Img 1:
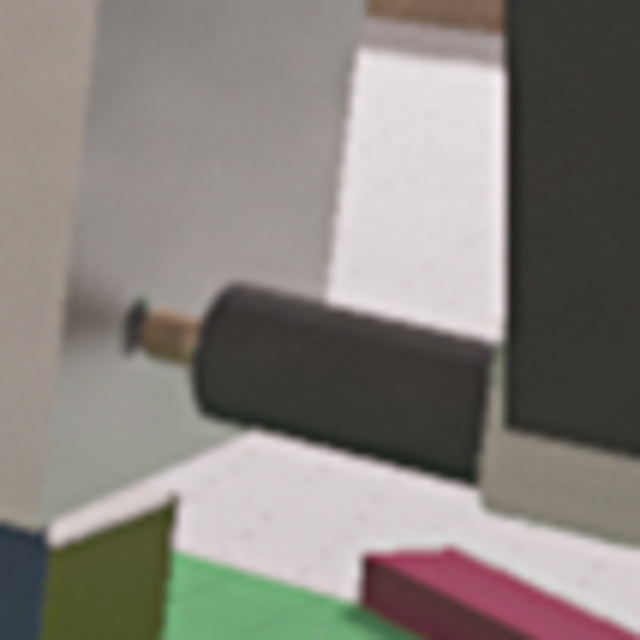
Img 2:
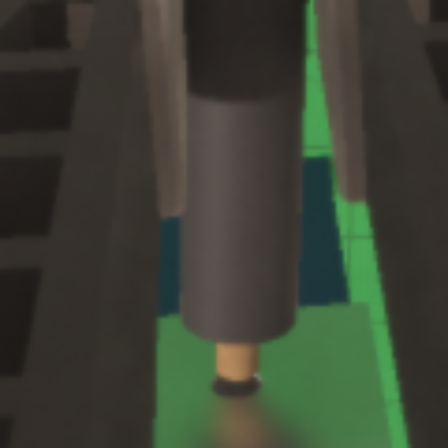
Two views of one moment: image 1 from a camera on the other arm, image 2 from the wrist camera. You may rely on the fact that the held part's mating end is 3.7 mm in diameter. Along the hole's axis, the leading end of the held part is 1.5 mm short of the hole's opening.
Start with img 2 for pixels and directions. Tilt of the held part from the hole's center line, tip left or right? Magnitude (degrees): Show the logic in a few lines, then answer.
Tip at (237, 369)
30 mm back along its center line: (244, 56)
If it were straight, that would be at (211, 57)
The difference has a component of 33.1 px right
At about 12.56 px/mm, that's 33.1 / 12.56 = 2.6 mm
Its rear end leans asin(2.6 / 30) = 5° that way, so its tip points left
So: 5° left
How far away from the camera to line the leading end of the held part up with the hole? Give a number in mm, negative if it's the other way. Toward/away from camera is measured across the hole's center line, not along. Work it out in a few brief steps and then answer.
Img 2: tip at (237, 369), hole at (236, 383)
Img 1: tip at (153, 333), hole at (135, 327)
Let g be the gap along the axis, d the offset away from img 2's camera, and s the offset to the right in img 2
s ≈ 0.2 mm
In img 2 it looks 1.3 mm out along the axis: 0.83 g + 0.55 d = 1.3
In img 1 it looks 0.1 mm across the axis (down is positive): 0.97 d + 0.25 s = 0.1
Solving: g = 1.5 mm, d = 0.1 mm
So: -0.1
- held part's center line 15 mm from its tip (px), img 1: (351, 382)
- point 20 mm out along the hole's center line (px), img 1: (412, 388)
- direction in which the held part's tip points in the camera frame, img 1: [-0.77, -0.15, 0.62]
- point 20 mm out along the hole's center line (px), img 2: (219, 184)
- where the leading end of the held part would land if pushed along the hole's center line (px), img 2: (238, 383)
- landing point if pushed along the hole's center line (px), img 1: (134, 329)
